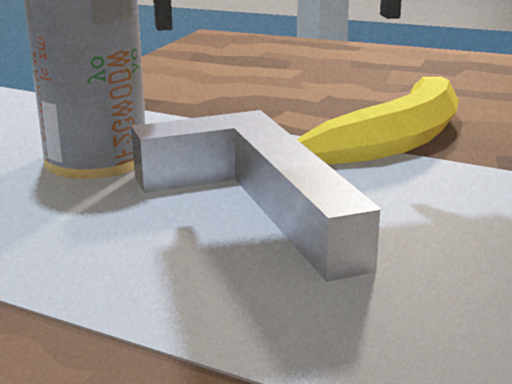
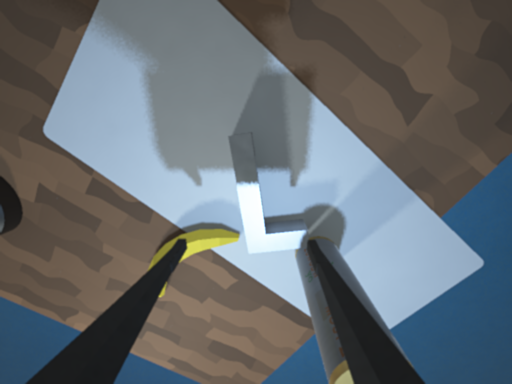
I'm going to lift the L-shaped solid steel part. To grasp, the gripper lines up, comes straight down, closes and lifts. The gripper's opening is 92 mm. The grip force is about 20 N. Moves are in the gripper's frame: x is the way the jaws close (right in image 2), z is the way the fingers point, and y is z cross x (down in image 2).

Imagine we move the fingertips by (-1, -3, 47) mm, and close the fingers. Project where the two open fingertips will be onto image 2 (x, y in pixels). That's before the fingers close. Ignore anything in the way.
(202, 214) and (295, 214)

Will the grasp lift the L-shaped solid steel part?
No
